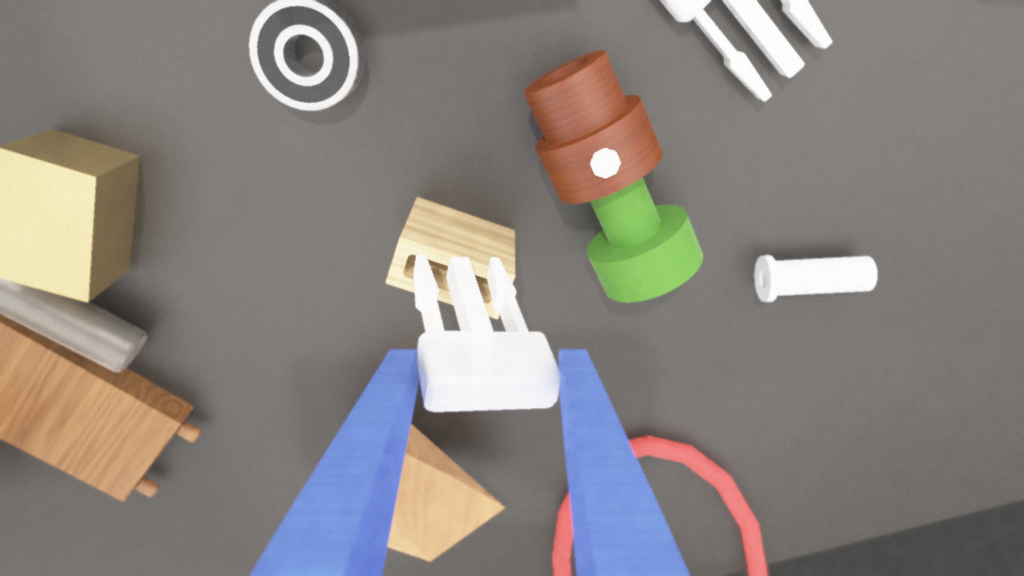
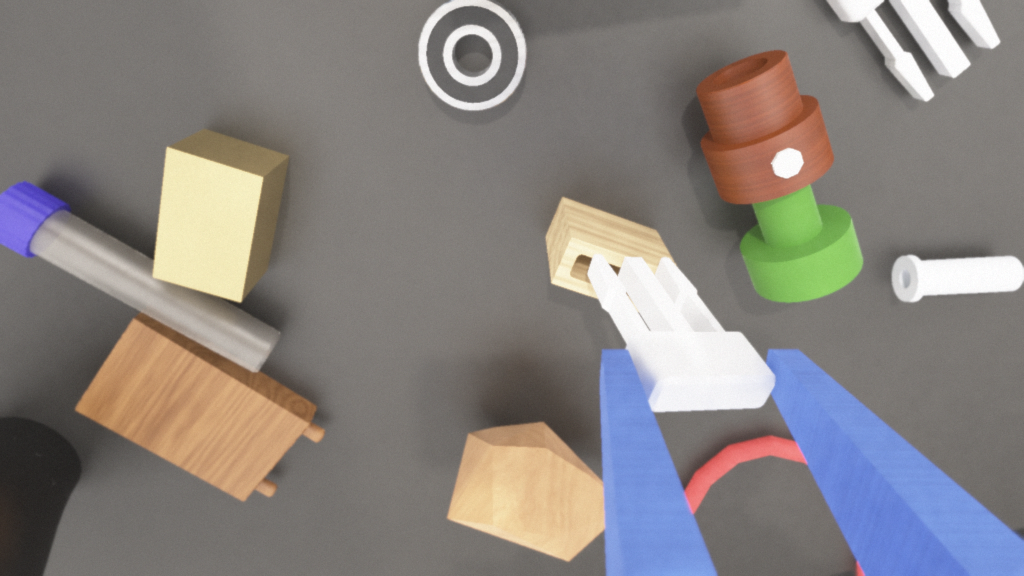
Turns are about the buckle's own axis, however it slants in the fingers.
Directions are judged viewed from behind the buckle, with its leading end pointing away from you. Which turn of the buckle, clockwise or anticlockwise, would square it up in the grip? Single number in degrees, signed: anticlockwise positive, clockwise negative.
12
